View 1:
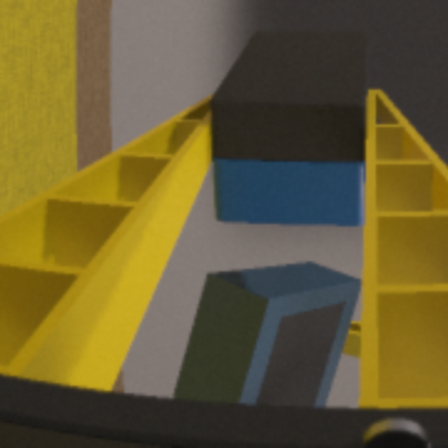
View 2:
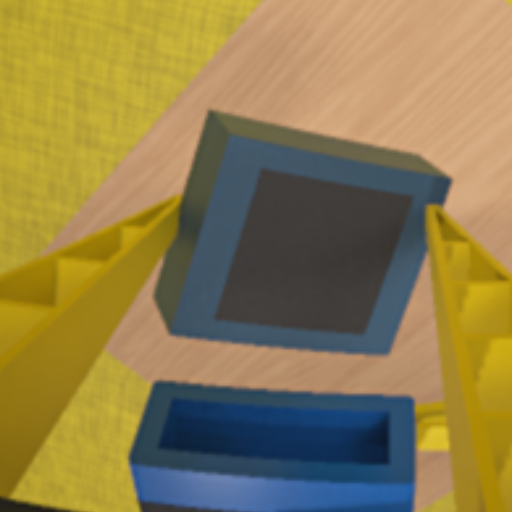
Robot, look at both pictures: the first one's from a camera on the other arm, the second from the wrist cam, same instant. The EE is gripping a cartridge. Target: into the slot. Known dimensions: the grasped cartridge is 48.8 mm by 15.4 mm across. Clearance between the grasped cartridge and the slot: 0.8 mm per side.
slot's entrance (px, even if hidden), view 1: x=302, y=165
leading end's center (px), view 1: x=292, y=277
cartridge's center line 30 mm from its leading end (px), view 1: x=259, y=391
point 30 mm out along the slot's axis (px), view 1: x=305, y=283
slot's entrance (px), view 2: x=275, y=432
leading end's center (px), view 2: x=272, y=330
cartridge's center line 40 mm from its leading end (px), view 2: x=330, y=156
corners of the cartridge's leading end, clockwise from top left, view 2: x=152, y=297, x=358, y=322, x=388, y=357, x=169, y=336
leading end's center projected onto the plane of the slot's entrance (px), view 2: x=277, y=423
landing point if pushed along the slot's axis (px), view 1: x=289, y=165
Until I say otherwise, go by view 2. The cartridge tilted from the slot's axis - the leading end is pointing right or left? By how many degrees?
left, 19°
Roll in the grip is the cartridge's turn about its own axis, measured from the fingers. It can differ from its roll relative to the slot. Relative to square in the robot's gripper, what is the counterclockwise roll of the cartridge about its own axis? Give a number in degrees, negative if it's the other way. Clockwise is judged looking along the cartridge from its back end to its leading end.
27
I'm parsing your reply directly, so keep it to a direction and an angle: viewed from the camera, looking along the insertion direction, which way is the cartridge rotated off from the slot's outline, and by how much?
counterclockwise 25°
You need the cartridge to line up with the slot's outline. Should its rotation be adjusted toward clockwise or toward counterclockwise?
It should be adjusted toward clockwise.
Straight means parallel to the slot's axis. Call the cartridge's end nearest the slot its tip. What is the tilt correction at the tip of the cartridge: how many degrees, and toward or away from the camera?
13° away from the camera
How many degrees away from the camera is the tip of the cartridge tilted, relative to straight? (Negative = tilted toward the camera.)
-13°
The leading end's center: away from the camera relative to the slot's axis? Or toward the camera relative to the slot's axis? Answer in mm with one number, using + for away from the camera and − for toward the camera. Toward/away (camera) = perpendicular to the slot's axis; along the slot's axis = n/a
3.0
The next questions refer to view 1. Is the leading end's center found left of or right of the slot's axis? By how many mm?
left, 3.0 mm
